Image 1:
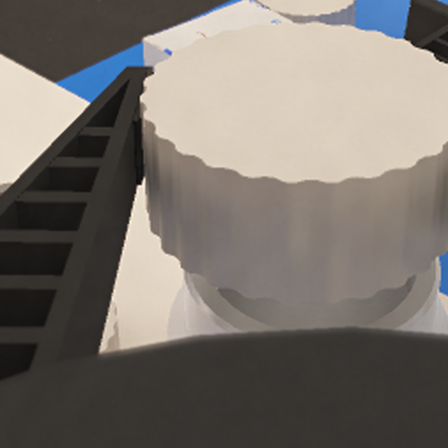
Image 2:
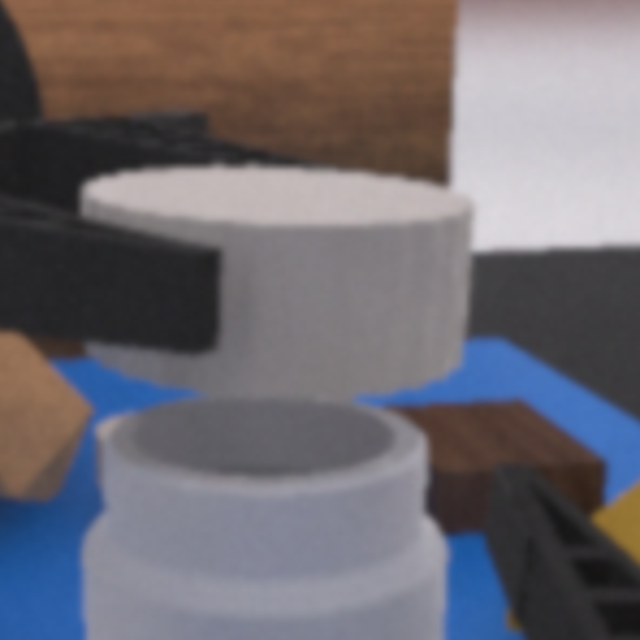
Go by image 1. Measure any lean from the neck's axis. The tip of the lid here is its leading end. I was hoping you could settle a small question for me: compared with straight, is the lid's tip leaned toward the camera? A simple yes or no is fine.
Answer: Yes
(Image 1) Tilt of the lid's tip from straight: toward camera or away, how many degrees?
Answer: Toward, 3°
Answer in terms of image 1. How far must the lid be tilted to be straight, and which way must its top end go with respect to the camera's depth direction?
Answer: 3 degrees, top end toward the camera
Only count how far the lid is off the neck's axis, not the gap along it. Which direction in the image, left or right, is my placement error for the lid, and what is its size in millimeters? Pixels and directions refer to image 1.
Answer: Left, 1.5 mm
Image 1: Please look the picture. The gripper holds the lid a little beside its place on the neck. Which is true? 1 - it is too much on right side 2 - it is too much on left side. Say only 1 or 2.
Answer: 2
